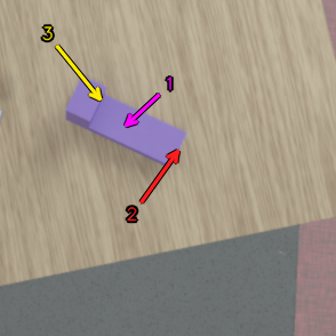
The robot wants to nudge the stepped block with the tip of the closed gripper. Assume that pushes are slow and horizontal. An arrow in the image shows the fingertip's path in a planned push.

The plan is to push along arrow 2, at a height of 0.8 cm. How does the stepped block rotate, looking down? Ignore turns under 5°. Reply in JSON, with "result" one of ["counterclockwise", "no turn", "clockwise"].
{"result": "counterclockwise"}
